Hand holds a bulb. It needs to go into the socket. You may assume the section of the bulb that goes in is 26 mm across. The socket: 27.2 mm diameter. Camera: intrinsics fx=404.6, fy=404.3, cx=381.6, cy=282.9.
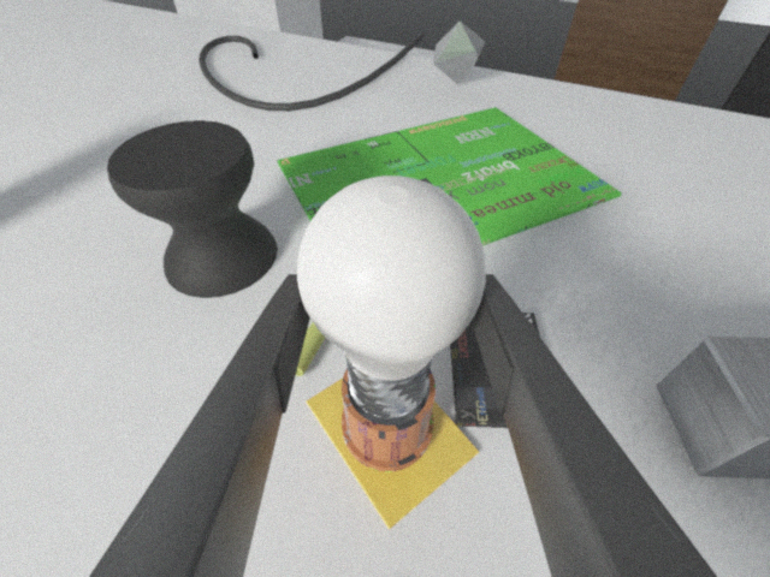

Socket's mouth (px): (388, 385)
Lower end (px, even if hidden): (388, 382)
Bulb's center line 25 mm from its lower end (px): (389, 339)
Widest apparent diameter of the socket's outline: 82 px
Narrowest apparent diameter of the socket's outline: 75 px
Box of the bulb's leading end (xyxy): [352, 352, 424, 417]
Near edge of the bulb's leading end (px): (387, 417)
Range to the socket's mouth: 13.7 cm
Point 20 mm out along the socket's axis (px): (389, 352)
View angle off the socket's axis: 28°
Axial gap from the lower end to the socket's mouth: 1.1 mm
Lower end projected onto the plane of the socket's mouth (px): (388, 384)
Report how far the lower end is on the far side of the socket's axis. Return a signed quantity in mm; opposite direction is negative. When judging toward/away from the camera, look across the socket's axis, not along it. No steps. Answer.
+0.3
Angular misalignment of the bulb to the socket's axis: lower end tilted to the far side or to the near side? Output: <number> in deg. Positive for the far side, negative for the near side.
0
